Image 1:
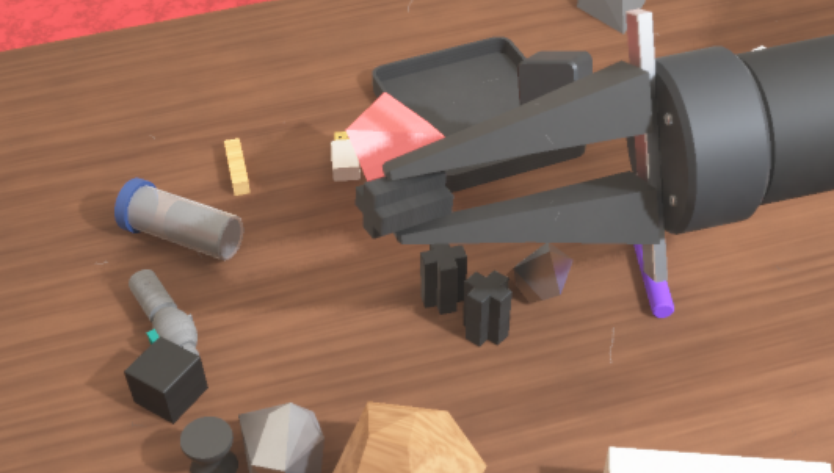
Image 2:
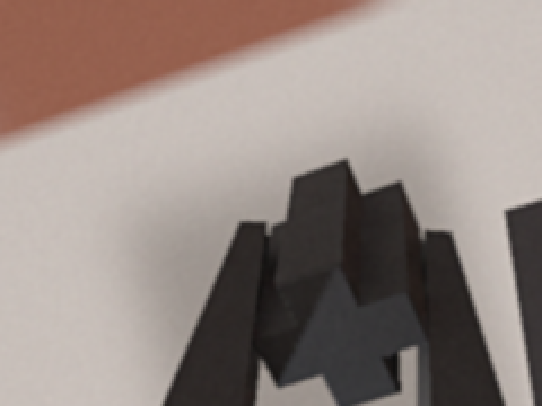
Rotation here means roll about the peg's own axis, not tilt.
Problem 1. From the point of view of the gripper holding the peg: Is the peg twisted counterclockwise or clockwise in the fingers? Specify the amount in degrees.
Counterclockwise, 24 deg
